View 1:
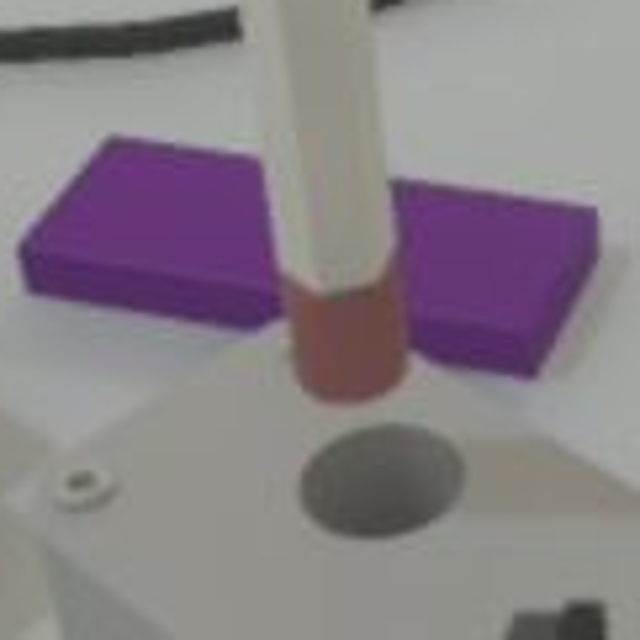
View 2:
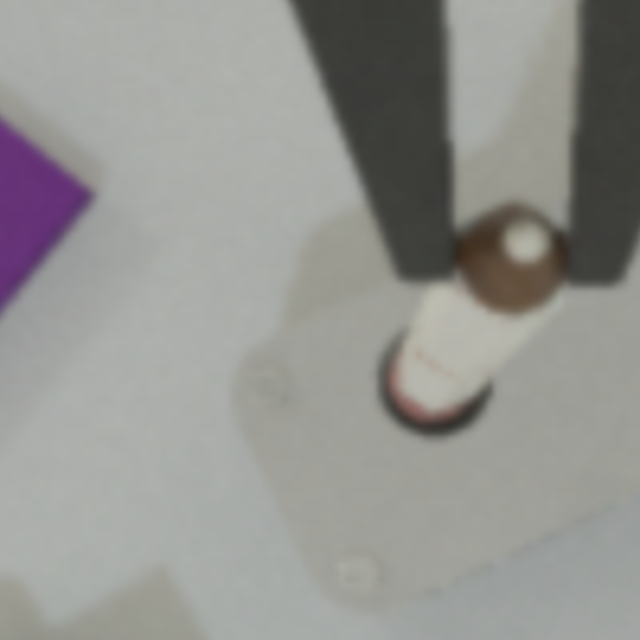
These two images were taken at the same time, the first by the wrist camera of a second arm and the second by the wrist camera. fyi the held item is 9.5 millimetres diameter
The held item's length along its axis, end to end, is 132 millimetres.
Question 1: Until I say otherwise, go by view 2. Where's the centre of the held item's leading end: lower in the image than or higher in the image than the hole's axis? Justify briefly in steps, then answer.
Lower end at (431, 380), hole at (434, 379)
Gap along the axis ≈ 12.3 mm
Pushed straight in, it lands at (434, 388)
Its miss has a component of 8.8 px toward the bottom of the picture
Scale that way ≈ 8.22 px/mm
Offset = 8.8 / 8.22 = 1.1 mm
Final answer: lower
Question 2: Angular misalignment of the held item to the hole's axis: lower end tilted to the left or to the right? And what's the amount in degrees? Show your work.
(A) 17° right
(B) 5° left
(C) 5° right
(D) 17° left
Lower end at (431, 380)
50 mm back along its center line: (457, 341)
If it were straight, that would be at (416, 340)
The difference has a component of 41.0 px to the right
At about 10.24 px/mm, that's 41.0 / 10.24 = 4.0 mm
Its top leans asin(4.0 / 50) = 5° that way, so its lower end points to the left
Final answer: B
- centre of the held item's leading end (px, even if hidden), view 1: (353, 373)
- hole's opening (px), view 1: (381, 480)
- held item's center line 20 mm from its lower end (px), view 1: (329, 189)
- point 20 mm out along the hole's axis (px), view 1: (355, 297)
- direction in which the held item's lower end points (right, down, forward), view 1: [0.01, 0.79, 0.61]
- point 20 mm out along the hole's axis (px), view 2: (429, 365)
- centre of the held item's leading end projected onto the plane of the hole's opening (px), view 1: (369, 483)
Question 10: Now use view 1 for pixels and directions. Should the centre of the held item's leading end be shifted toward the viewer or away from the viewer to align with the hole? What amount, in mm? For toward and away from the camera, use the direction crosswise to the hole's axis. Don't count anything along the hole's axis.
0.1 mm away
